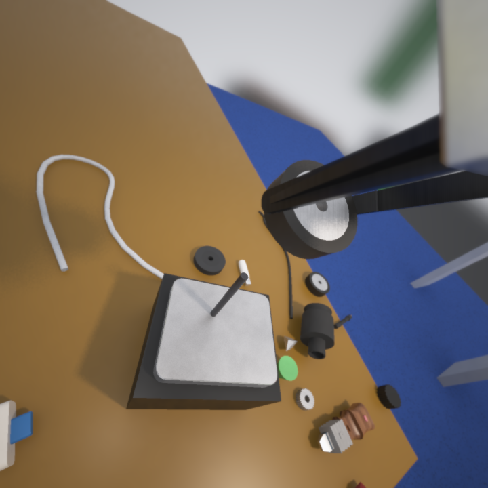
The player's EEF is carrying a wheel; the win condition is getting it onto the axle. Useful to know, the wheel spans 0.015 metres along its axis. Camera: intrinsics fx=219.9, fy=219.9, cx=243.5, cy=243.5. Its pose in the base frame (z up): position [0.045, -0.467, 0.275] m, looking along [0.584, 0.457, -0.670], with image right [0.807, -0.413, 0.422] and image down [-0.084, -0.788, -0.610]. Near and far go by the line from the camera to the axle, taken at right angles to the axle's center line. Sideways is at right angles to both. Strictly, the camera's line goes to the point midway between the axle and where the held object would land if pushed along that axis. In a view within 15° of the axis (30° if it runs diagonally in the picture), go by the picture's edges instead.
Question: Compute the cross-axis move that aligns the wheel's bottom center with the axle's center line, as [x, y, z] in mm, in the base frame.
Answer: [-2.6, 1.7, 0.0]
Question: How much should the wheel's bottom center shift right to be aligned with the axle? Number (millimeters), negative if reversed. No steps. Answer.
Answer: -2.8
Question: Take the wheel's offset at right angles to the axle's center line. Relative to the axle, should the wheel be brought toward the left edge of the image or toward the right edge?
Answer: It should be brought toward the left edge.
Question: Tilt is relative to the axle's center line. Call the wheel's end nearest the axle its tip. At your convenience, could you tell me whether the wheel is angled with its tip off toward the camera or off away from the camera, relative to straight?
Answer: Away
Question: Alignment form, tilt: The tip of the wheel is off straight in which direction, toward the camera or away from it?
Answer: The tip is off straight by 19° away from the camera.
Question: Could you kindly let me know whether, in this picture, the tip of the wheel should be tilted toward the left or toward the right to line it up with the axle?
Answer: The tip should be tilted toward the right.
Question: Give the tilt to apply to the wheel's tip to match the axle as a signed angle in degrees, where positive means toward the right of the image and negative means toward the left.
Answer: +14°
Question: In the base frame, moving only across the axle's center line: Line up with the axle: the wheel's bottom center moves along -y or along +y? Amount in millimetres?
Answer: 1.7 mm +y
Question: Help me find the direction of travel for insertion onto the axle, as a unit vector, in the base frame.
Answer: [0.00, 0.00, -1.00]
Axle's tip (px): (244, 276)
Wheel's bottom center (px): (301, 216)
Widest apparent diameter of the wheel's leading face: 88 px
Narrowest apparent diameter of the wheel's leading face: 65 px
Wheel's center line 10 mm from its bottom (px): (314, 208)
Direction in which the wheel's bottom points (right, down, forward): [-0.41, 0.25, 0.88]
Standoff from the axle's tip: 63.1 mm
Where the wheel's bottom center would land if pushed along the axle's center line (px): (248, 277)
